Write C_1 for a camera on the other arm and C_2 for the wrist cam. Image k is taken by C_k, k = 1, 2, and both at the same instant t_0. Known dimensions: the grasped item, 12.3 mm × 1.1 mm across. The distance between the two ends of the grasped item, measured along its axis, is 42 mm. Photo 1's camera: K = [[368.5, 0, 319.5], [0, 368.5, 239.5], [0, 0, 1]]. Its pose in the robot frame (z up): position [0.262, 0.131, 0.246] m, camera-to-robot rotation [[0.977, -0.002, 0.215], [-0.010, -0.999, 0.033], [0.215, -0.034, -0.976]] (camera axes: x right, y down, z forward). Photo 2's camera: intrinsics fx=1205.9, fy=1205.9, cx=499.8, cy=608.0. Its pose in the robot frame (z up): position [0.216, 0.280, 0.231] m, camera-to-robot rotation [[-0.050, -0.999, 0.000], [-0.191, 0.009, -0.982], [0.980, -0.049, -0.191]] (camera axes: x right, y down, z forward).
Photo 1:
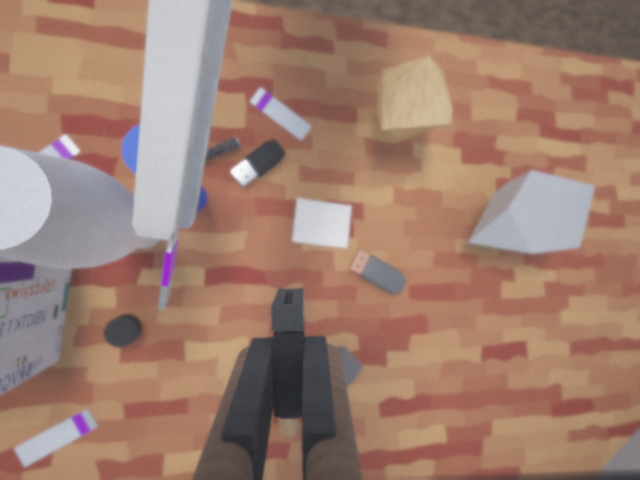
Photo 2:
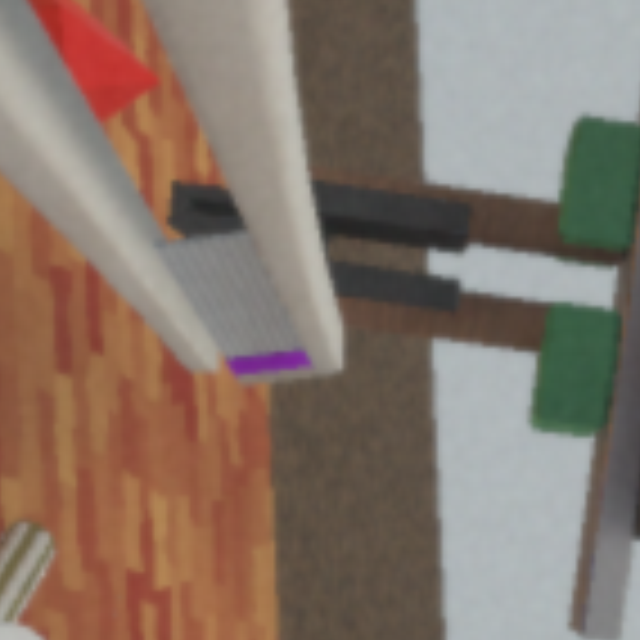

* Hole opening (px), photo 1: (289, 296)
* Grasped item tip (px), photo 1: (165, 297)
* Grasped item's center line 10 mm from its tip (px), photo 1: (172, 245)
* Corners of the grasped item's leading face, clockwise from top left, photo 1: (166, 287), (171, 288), (165, 309), (158, 308)
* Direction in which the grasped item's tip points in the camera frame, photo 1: [-0.18, 0.98, 0.13]
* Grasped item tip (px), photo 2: (285, 376)
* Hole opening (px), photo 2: (229, 209)
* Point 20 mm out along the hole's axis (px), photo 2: (179, 161)
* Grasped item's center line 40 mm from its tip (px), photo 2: (217, 246)
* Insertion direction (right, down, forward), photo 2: [0.09, -0.03, 1.00]
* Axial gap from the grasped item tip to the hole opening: 2.9 mm
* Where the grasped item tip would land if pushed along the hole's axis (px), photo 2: (291, 380)
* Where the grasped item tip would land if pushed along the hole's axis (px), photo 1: (166, 312)
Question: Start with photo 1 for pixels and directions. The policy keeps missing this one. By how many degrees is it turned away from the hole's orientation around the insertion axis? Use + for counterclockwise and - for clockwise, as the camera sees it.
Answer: 15°
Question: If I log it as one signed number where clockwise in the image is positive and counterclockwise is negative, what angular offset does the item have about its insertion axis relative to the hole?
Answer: -15°
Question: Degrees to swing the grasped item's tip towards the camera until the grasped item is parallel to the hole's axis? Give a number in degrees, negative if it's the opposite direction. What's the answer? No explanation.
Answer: 6
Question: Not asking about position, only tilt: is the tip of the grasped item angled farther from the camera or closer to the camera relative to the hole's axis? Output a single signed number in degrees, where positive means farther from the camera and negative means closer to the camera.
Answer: 6
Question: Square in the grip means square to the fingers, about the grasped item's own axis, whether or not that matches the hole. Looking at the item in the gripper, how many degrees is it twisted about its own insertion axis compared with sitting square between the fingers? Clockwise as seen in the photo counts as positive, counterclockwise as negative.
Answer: -7°
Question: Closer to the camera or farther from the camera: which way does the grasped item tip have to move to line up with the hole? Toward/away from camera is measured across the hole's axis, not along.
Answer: Farther
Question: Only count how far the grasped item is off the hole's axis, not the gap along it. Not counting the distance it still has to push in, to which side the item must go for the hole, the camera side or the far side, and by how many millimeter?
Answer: To the far side, 6.8 mm.
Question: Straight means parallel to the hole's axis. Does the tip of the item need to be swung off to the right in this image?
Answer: Yes.
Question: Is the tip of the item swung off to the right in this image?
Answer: No.
